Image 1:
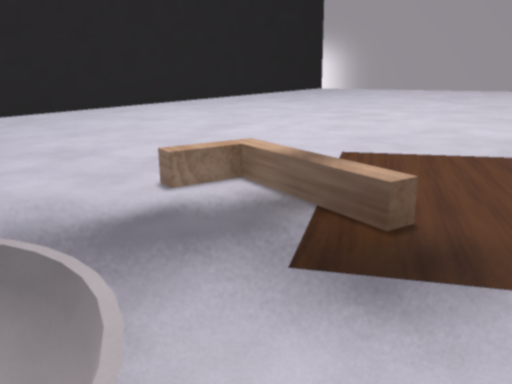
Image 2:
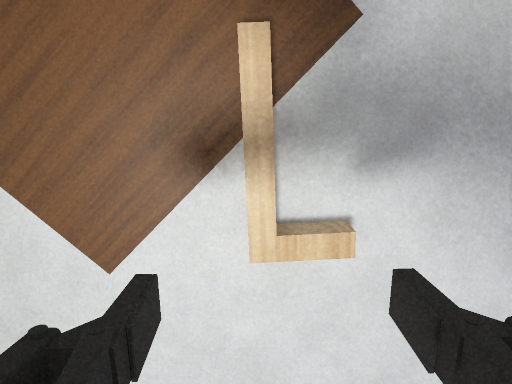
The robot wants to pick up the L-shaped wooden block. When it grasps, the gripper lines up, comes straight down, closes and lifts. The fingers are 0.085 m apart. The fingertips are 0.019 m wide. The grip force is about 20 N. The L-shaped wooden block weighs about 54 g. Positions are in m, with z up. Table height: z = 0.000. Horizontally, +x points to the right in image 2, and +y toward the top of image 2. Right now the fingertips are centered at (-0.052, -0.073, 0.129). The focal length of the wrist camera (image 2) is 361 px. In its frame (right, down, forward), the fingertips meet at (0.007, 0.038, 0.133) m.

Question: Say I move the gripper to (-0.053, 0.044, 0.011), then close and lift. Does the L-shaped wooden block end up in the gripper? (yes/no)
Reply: yes

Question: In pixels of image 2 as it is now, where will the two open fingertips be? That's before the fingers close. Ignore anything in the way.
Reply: (188, 17) and (329, 17)
